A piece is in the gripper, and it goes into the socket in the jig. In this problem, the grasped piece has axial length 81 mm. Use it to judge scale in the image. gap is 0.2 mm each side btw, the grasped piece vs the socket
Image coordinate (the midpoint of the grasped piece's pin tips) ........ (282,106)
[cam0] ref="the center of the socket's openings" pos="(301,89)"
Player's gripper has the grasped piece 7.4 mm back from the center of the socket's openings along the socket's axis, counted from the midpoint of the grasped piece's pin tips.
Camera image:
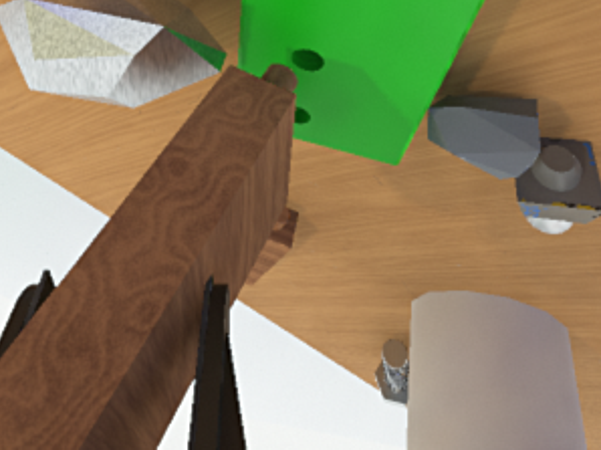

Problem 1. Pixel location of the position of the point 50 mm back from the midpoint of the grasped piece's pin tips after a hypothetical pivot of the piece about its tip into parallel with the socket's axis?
(223,323)
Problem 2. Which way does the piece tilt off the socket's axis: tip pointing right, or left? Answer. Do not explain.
Right
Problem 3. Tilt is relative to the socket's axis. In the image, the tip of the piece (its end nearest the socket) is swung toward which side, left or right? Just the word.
right
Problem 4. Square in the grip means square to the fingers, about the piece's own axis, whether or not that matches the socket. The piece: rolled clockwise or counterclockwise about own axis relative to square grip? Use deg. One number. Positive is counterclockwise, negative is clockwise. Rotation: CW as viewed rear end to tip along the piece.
-1
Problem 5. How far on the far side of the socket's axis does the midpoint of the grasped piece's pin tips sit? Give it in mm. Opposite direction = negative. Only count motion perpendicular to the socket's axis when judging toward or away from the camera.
-0.9
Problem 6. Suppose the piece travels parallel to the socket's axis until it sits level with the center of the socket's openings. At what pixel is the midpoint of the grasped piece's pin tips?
(288,83)
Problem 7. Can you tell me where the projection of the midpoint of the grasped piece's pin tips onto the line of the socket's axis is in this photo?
(295,112)
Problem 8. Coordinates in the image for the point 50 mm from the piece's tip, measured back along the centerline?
(165,292)
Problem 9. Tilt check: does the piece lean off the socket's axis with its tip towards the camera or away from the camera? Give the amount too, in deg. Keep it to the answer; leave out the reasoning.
Away, 1°
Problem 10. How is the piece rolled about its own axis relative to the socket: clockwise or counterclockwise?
Counterclockwise
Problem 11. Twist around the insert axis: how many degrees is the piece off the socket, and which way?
5°, counterclockwise
